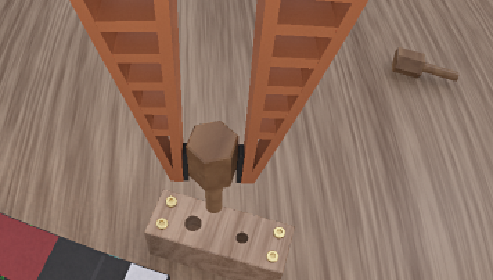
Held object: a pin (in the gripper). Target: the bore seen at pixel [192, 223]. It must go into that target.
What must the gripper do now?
Move the pin 7.7 mm left and 1.4 mm to the far side. Then slide it straight in.
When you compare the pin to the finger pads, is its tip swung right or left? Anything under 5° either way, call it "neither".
neither
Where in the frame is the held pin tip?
[214, 206]
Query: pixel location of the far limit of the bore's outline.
[193, 215]
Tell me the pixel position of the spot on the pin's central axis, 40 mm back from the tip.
[212, 141]
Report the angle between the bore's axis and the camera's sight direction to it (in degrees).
27°
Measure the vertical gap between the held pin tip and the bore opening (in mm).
16.4 mm
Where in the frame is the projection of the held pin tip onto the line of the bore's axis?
[192, 202]
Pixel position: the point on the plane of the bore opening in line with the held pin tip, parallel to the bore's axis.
[213, 226]
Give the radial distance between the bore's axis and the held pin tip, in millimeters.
7.8 mm
